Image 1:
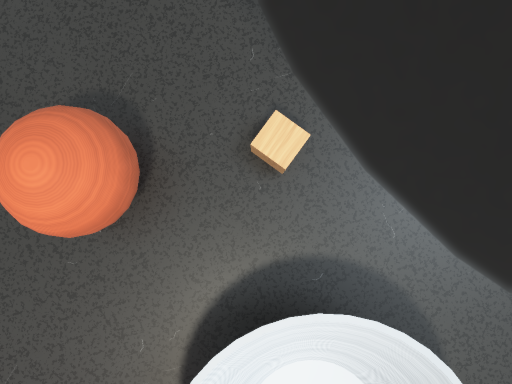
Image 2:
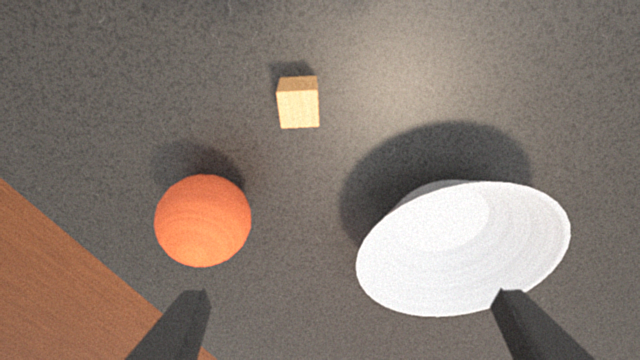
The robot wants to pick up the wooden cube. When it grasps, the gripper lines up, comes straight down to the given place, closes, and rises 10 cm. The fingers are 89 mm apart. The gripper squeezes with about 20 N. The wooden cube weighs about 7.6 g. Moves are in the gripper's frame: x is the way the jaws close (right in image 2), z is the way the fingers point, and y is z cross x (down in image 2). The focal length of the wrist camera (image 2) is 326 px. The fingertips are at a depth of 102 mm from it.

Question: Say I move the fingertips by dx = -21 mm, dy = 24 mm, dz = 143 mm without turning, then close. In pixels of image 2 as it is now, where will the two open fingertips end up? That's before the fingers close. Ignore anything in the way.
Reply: (239, 133) and (366, 133)

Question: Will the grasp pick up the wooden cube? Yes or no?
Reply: No

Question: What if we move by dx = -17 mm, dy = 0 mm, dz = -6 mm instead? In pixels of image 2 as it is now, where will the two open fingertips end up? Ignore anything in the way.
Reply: (145, 317) and (446, 316)
